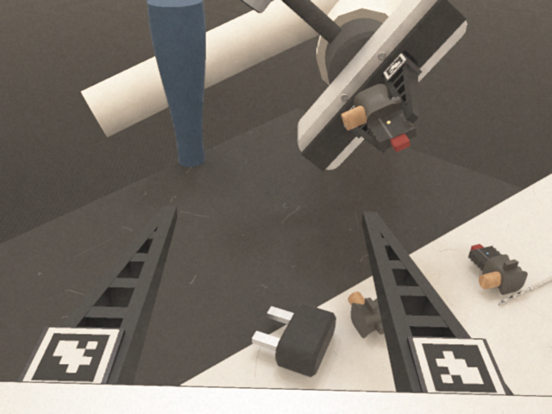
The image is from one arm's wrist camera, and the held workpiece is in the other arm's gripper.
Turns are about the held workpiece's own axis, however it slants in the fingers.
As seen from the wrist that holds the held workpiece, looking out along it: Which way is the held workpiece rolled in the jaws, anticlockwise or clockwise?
Anticlockwise
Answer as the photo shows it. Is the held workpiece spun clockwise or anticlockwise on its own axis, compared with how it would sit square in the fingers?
Clockwise
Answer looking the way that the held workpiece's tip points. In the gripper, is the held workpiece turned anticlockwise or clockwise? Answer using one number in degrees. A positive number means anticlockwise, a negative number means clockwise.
30.5
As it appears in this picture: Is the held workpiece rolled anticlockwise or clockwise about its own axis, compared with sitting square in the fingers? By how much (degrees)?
Clockwise, 30.5°
